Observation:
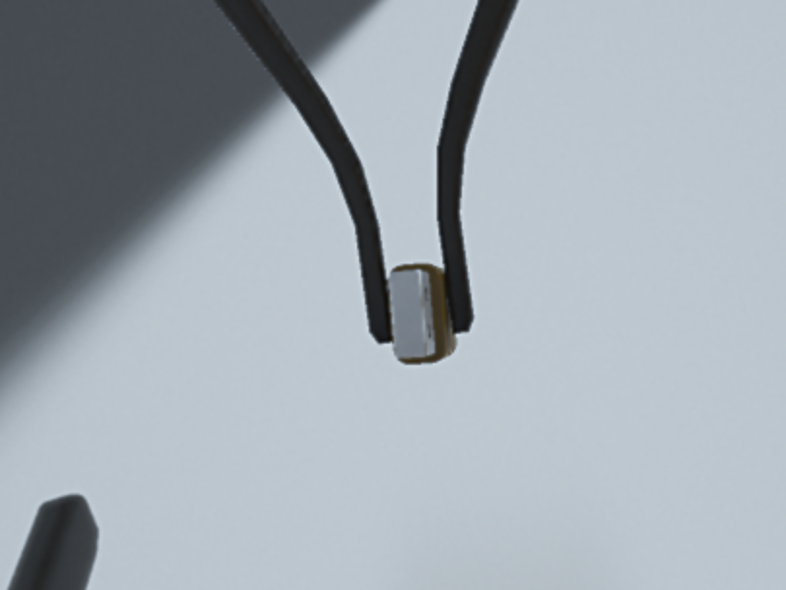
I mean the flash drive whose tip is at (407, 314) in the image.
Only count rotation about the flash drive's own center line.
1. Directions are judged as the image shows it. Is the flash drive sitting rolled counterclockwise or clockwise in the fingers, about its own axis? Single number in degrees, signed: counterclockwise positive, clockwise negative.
-3
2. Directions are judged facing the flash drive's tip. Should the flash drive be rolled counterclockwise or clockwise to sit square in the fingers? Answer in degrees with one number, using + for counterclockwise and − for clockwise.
3
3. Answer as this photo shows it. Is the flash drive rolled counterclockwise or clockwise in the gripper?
clockwise
